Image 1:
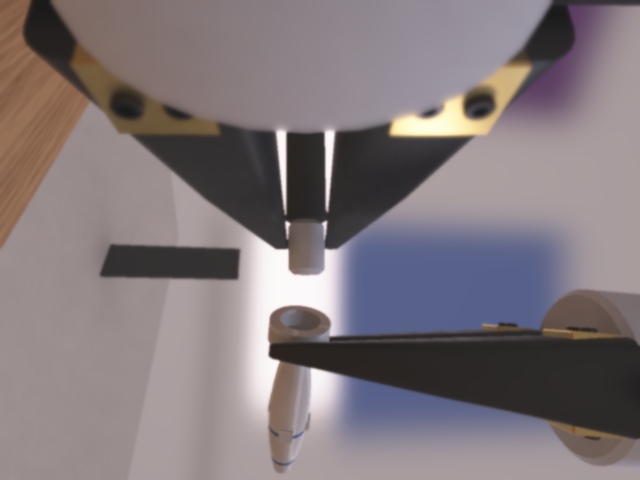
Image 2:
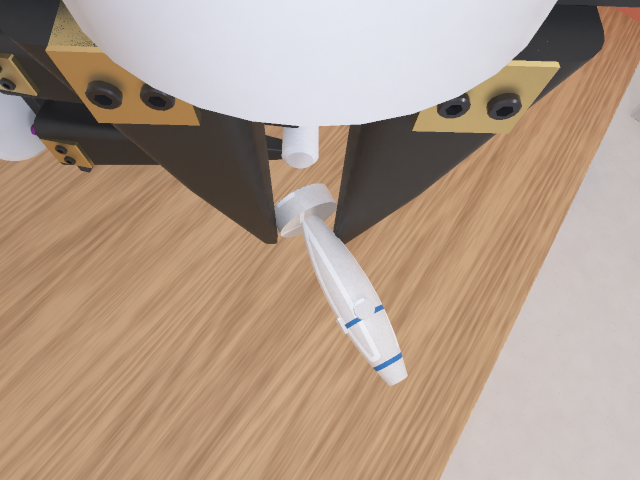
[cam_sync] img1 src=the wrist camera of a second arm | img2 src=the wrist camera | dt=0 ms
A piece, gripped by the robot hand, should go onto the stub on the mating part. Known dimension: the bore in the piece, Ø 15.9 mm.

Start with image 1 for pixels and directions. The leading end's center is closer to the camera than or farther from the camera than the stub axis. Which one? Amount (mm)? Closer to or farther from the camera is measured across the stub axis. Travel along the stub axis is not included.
Closer, 0.2 mm
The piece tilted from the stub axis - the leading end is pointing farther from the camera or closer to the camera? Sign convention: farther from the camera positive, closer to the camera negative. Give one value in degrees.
-29
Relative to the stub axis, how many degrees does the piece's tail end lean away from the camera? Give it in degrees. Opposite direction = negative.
+29
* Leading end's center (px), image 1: (300, 319)
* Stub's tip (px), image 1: (306, 274)
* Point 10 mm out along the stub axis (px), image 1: (306, 300)
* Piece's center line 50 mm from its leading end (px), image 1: (287, 422)
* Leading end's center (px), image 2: (298, 201)
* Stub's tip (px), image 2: (300, 160)
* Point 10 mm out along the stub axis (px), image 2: (299, 181)
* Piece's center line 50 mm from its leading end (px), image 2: (363, 317)
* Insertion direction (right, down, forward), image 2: [0.00, -0.90, 0.43]
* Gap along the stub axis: 17.4 mm
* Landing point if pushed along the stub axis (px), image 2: (299, 164)
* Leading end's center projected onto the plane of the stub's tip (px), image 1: (300, 274)
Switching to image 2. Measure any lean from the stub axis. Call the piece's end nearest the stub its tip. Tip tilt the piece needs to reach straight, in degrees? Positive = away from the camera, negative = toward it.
+7°
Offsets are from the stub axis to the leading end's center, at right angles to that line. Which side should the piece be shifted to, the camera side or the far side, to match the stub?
The camera side, 2.5 mm.
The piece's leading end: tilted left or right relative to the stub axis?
Left
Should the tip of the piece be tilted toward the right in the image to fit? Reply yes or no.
yes
